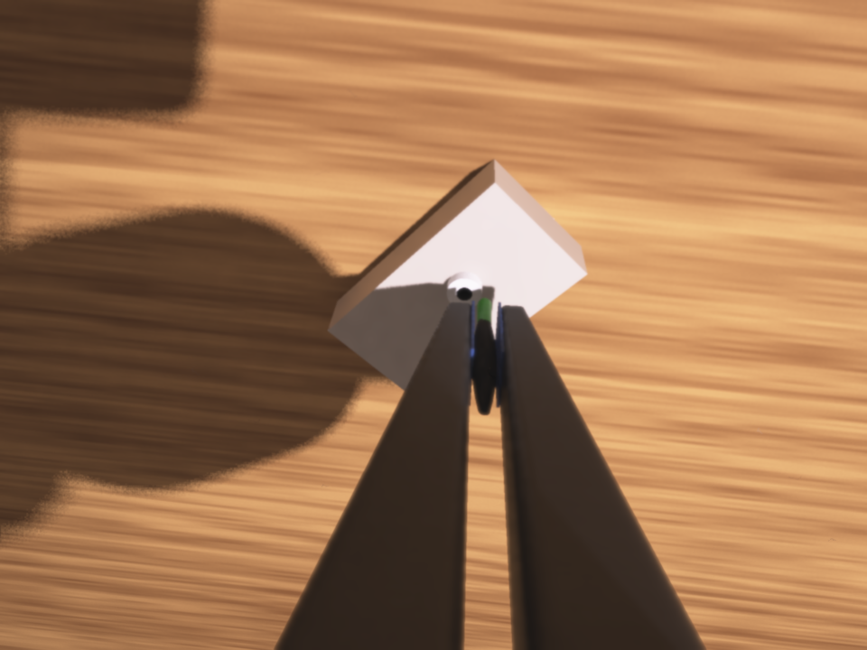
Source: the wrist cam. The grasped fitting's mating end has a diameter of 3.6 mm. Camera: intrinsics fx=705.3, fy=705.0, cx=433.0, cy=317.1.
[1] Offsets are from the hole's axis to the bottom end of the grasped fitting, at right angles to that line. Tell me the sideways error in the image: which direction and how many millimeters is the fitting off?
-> Right, 5.2 mm
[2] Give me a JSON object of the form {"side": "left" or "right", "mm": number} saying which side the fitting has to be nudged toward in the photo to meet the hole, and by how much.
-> {"side": "left", "mm": 5.2}
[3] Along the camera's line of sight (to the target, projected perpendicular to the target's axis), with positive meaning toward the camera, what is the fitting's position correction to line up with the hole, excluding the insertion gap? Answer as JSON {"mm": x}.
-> {"mm": 2.0}
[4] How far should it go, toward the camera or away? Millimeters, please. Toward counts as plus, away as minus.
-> +2.0 mm
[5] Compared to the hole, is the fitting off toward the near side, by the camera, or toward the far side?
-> Toward the far side, 2.0 mm.
